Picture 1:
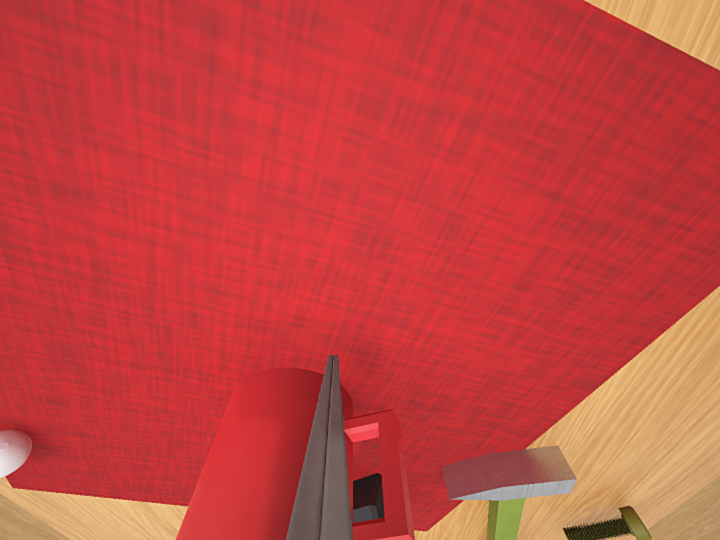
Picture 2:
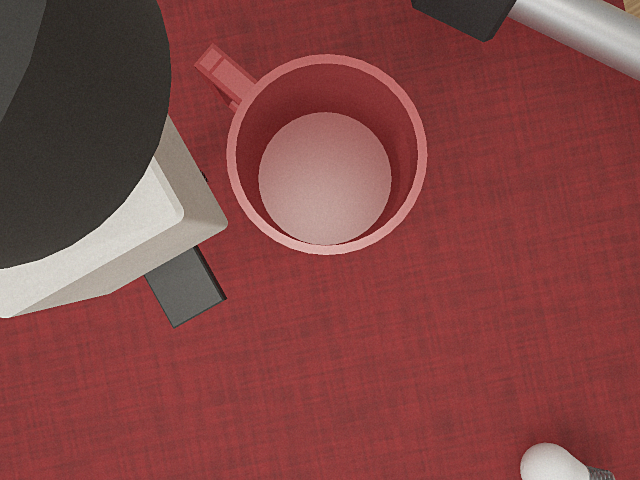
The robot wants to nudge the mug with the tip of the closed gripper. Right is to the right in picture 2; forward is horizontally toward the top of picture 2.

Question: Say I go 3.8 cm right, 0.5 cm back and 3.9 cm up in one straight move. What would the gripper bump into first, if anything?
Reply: The mug
